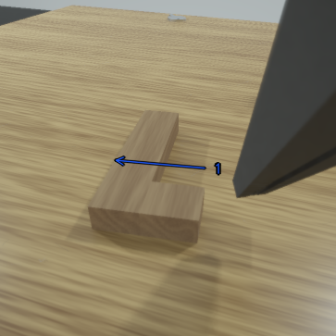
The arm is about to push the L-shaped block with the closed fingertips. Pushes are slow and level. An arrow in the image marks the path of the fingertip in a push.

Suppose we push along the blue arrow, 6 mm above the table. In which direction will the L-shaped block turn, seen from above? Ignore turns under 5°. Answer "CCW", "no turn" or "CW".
CCW
